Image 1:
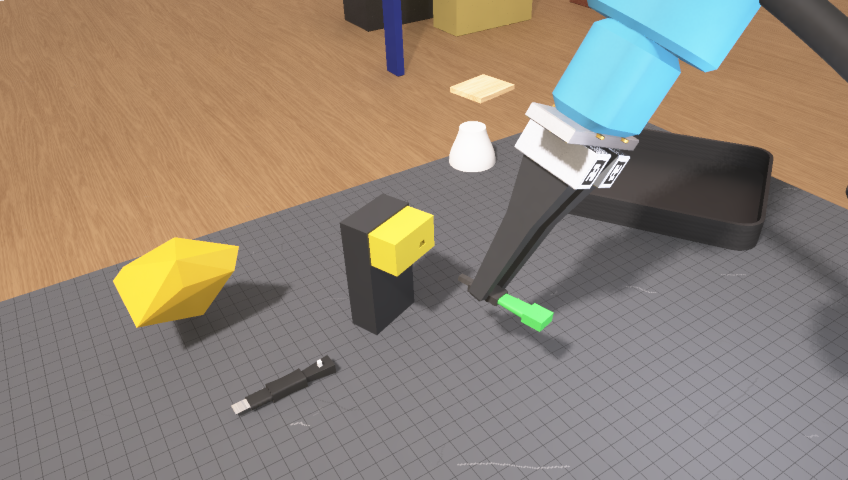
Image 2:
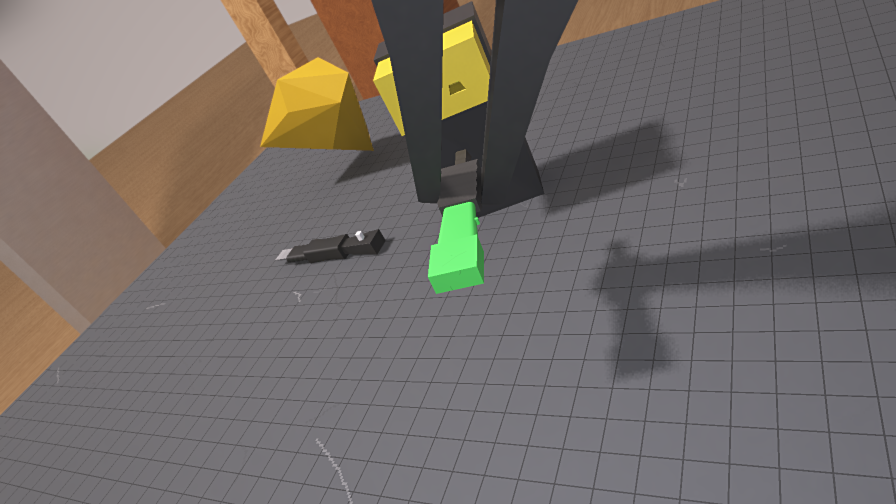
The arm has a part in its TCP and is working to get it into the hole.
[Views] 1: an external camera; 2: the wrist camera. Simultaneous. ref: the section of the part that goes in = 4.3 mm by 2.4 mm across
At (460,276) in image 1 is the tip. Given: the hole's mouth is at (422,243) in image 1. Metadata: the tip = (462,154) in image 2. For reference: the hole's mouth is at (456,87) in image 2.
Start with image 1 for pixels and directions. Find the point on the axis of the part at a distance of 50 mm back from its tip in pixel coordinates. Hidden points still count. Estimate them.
(546,322)
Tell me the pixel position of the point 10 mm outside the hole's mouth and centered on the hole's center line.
(438,249)
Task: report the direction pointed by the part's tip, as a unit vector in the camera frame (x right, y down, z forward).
[-0.77, -0.40, 0.50]
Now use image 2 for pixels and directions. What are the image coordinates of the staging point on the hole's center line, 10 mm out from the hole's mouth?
(456,100)
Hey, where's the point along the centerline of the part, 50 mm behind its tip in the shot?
(456,279)
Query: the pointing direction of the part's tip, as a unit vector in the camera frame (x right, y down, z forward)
[0.04, -0.65, 0.76]
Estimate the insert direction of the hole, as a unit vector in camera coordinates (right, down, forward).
[0.00, -0.58, 0.81]
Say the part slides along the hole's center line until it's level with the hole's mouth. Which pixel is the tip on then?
(460,117)
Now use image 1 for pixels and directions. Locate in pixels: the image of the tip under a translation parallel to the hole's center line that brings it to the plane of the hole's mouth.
(420,260)
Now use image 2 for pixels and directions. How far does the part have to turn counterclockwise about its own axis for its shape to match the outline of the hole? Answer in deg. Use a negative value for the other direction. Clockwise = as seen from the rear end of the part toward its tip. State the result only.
5
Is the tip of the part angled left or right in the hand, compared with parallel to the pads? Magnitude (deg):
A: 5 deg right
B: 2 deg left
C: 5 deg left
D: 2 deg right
D
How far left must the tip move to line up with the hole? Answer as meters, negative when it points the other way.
0.001
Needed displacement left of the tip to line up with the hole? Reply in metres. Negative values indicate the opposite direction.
0.001
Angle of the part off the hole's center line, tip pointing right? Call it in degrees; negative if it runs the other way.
3
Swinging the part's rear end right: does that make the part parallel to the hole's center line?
Yes
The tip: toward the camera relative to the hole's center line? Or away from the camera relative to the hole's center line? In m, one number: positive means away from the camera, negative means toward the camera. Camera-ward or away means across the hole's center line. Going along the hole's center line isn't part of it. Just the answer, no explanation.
0.009
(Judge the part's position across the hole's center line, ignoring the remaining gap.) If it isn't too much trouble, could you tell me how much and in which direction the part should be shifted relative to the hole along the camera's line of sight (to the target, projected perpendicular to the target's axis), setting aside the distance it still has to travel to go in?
9 mm toward the camera
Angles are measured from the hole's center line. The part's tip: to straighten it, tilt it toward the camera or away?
Away, by 4°.
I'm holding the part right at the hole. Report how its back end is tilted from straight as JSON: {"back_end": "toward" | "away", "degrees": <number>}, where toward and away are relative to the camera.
{"back_end": "away", "degrees": 4}
